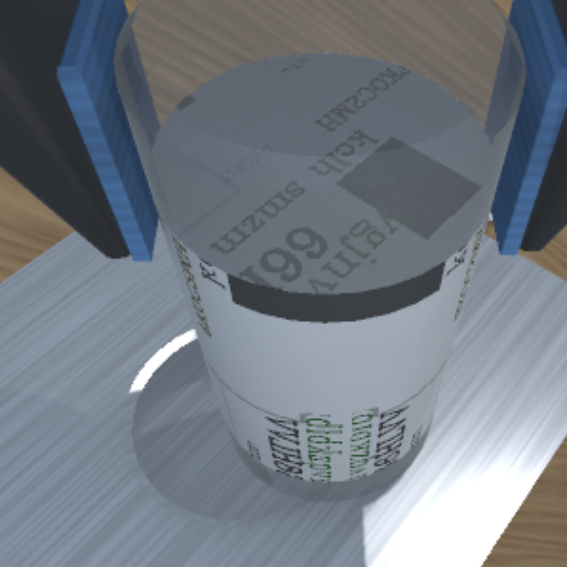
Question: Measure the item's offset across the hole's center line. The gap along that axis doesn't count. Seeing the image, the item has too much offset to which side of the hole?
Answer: The right

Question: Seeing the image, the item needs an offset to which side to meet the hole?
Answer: The left
